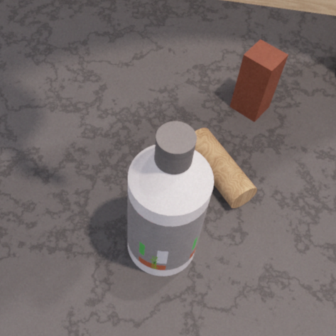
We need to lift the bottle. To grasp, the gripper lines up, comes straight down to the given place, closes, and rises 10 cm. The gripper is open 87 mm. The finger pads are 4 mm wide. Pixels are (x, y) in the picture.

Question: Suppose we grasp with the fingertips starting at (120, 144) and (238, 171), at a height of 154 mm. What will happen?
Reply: It's held firmly, and lifts cleanly.
